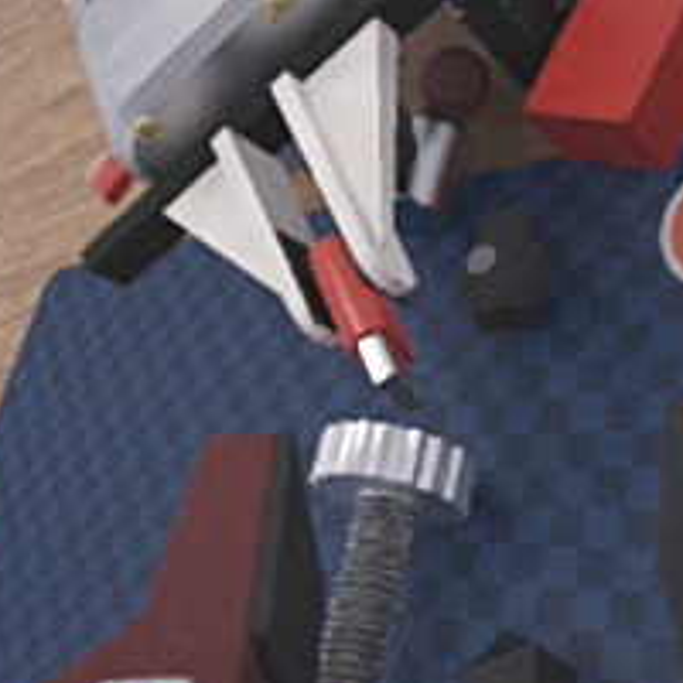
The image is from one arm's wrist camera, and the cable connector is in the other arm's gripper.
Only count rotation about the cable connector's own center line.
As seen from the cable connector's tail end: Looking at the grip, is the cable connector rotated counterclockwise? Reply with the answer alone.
Yes
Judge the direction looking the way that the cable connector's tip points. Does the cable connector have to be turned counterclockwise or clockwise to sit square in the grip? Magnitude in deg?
Clockwise, 14°
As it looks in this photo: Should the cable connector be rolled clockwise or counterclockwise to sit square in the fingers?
Counterclockwise
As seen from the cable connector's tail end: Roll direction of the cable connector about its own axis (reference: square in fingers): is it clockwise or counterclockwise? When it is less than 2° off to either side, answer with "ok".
Counterclockwise
